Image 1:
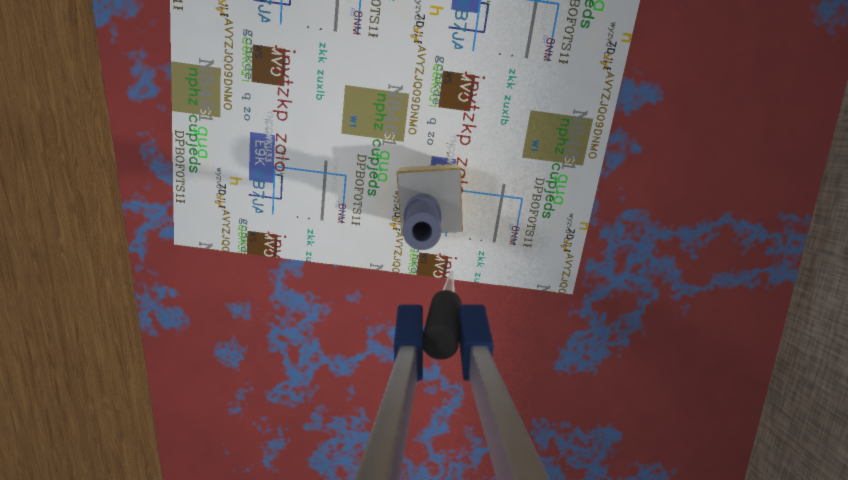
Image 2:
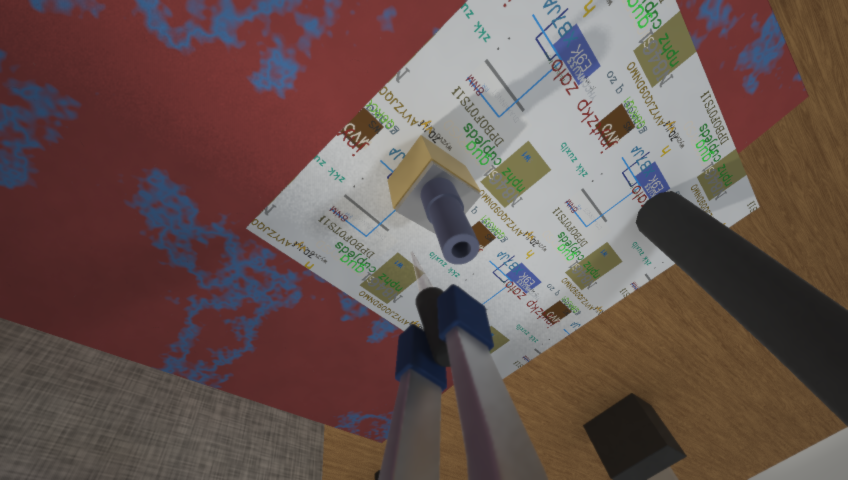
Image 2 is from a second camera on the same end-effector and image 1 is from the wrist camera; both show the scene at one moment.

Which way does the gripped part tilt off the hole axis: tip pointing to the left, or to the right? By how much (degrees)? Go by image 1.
Right, 7.0°

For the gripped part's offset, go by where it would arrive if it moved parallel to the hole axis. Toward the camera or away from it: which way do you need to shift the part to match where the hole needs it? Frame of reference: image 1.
Toward

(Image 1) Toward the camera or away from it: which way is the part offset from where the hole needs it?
Away

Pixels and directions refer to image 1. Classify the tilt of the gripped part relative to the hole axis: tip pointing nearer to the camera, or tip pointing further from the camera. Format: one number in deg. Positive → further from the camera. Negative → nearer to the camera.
-1.0

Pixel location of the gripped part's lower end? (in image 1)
(452, 271)

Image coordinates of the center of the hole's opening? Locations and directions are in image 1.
(421, 231)

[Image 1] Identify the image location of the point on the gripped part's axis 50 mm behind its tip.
(445, 307)

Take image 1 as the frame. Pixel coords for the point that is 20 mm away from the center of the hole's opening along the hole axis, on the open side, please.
(421, 239)

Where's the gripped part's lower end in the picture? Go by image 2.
(411, 252)

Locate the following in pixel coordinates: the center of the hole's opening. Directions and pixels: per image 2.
(461, 249)

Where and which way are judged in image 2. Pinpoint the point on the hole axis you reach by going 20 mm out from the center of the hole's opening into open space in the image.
(469, 270)

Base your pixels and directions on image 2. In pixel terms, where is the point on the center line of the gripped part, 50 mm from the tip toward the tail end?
(432, 303)

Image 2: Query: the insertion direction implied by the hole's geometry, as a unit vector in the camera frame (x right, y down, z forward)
[-0.16, -0.55, 0.82]

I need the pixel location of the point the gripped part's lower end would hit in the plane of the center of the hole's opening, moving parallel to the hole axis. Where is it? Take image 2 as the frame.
(411, 251)

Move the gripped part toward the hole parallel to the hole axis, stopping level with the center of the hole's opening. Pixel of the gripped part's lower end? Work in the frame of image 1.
(451, 270)

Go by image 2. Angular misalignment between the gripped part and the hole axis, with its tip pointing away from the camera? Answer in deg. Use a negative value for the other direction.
5.2

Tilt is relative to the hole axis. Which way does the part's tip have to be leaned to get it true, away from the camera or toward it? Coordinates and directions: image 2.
Toward
